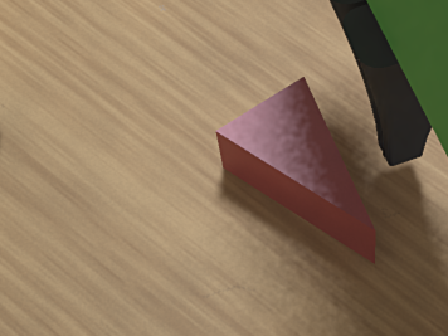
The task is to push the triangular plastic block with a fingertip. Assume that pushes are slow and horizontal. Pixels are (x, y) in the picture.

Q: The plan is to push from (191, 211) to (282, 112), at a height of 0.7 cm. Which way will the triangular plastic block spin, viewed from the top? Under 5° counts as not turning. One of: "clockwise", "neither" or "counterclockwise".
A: clockwise
